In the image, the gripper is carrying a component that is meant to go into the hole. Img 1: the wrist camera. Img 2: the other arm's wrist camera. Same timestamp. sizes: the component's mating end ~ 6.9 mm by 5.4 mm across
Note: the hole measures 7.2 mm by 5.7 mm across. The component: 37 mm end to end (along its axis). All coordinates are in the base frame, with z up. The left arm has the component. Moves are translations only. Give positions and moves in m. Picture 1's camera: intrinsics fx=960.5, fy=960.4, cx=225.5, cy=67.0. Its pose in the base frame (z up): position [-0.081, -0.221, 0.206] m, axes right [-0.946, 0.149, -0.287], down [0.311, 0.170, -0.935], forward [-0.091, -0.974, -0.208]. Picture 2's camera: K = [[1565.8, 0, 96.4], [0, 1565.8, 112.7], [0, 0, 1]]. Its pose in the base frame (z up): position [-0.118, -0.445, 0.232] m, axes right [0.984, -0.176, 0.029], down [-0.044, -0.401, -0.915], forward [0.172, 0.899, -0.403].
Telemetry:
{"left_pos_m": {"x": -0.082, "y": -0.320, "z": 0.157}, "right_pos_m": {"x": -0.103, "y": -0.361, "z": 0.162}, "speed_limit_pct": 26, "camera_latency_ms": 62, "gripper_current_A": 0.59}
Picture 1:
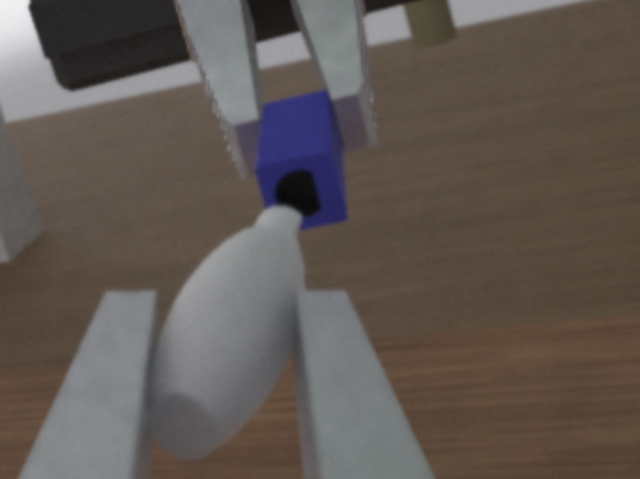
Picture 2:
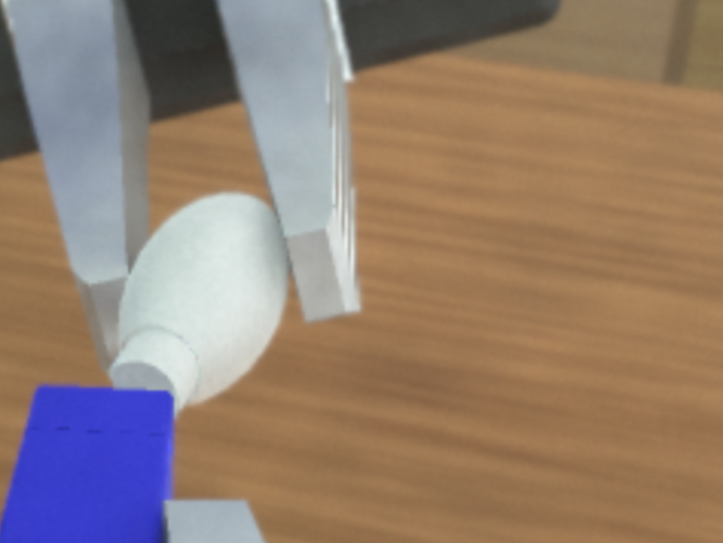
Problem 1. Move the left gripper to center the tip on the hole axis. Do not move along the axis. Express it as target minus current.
{"x": -0.002, "y": 0.001, "z": 0.000}
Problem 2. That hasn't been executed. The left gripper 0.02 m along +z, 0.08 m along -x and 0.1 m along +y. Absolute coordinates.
{"x": -0.162, "y": -0.220, "z": 0.177}
